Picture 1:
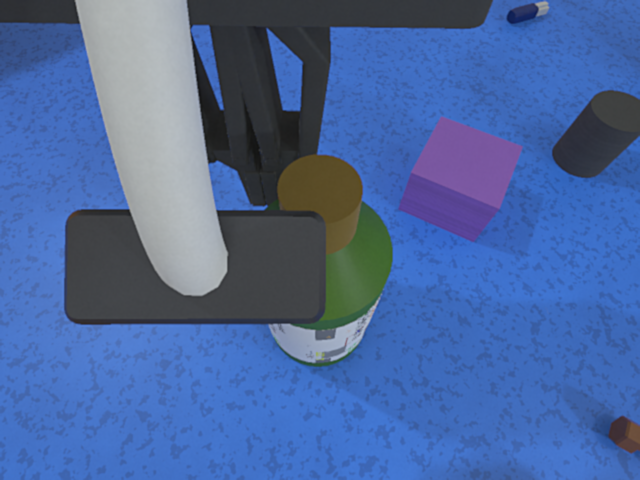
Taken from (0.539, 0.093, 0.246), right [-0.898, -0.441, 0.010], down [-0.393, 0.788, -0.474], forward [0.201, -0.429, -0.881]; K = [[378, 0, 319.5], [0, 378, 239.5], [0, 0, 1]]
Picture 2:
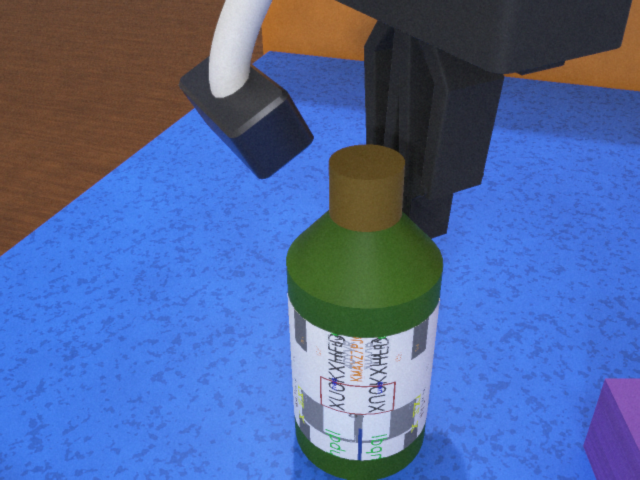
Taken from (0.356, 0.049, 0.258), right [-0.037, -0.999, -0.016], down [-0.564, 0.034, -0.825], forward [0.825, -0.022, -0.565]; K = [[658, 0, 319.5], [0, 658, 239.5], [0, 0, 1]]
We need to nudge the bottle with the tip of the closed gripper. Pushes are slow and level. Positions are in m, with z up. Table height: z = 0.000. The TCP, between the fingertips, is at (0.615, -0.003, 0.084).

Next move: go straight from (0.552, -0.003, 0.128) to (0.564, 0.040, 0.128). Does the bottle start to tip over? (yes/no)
yes
